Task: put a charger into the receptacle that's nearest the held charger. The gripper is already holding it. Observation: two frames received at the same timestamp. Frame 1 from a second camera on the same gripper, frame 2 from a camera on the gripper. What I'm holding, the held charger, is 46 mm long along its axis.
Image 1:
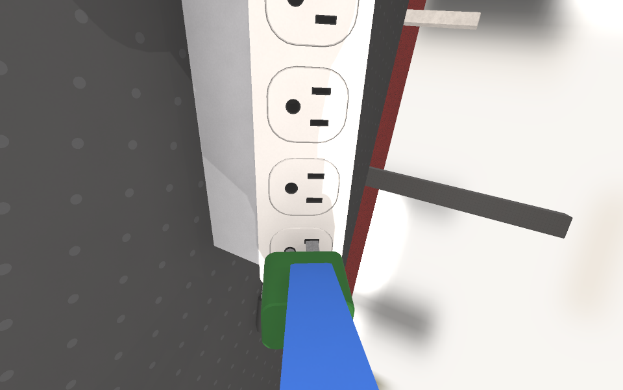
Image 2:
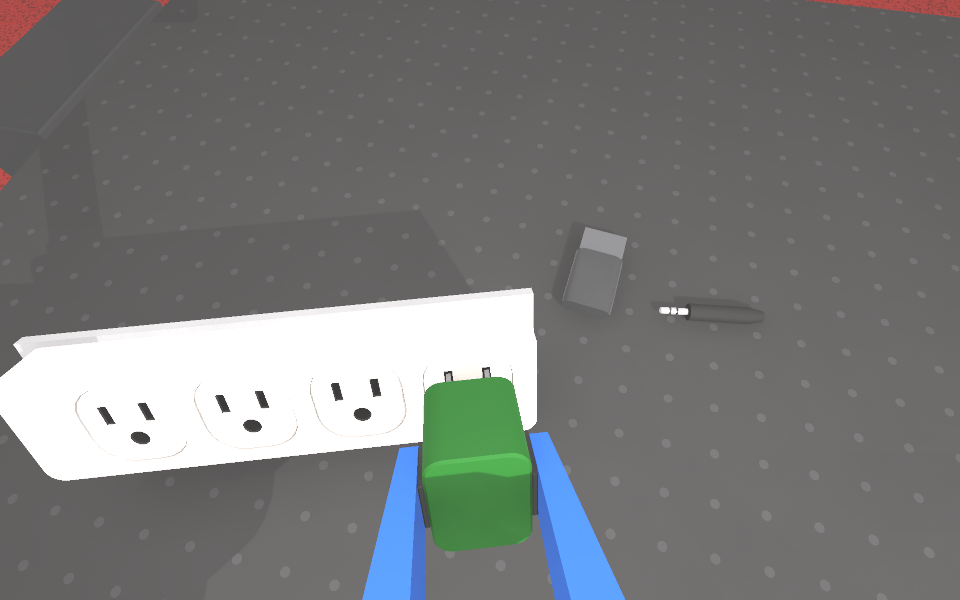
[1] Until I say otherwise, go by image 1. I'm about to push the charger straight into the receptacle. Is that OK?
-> Yes. It's lined up and straight, so guide it straight in.
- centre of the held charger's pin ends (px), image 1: (301, 251)
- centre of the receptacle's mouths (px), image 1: (301, 251)
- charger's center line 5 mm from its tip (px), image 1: (301, 257)
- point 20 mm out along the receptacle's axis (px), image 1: (303, 279)
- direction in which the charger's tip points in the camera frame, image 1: [-0.08, -0.50, 0.86]
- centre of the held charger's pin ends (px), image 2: (469, 390)
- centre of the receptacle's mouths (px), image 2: (469, 389)
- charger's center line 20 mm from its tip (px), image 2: (473, 433)
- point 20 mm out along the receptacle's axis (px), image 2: (473, 433)
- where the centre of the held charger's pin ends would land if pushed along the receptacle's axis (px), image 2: (469, 389)
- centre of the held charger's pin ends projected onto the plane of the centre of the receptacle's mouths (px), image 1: (301, 251)
